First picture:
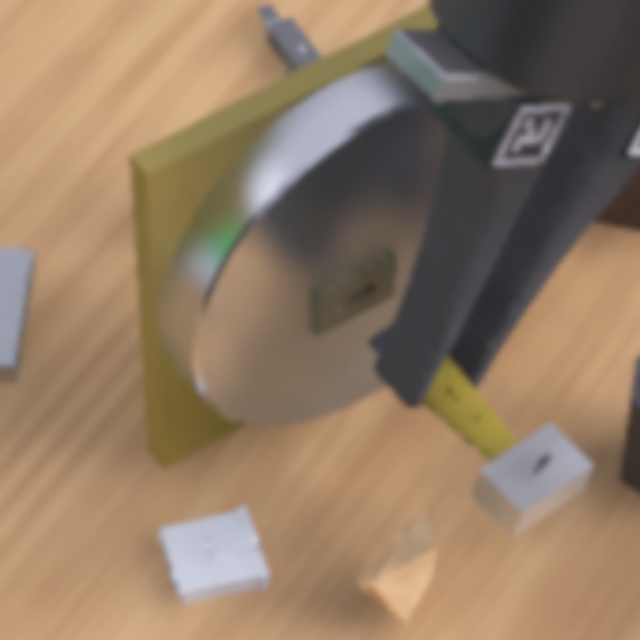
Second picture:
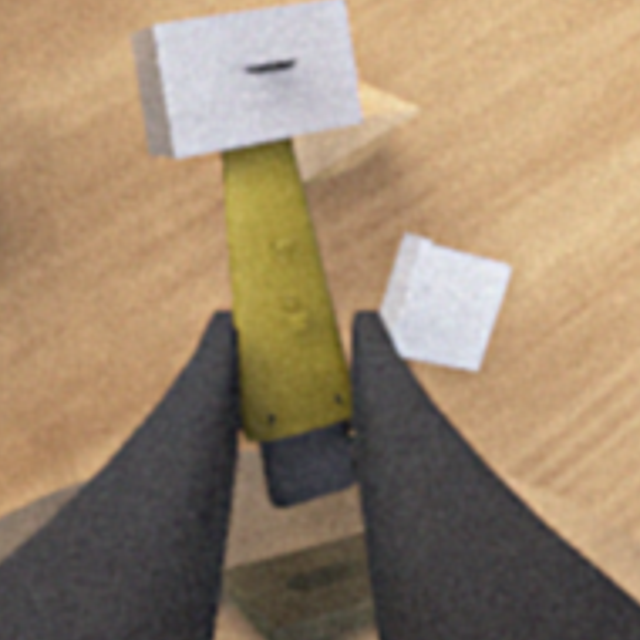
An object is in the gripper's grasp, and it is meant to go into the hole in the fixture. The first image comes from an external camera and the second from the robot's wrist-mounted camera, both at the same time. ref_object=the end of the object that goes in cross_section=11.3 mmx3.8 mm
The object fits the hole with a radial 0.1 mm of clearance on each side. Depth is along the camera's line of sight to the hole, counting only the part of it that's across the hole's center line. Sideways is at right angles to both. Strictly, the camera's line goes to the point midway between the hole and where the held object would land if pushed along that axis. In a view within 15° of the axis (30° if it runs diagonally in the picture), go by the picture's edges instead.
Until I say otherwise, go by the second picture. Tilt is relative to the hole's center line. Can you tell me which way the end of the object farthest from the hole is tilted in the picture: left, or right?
Left
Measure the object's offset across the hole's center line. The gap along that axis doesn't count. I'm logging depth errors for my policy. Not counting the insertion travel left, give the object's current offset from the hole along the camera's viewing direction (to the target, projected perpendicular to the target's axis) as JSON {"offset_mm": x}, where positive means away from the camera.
{"offset_mm": 2.2}
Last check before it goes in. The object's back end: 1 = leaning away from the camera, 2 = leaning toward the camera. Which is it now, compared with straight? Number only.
1
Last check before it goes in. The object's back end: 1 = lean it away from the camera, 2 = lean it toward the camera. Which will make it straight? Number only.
2
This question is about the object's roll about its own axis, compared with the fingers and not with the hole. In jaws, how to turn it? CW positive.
+23°
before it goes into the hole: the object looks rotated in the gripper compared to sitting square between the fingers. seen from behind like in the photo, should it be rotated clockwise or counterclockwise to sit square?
clockwise
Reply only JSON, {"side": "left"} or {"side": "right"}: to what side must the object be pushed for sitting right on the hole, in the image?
{"side": "right"}
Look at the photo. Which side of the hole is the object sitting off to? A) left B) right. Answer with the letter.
A
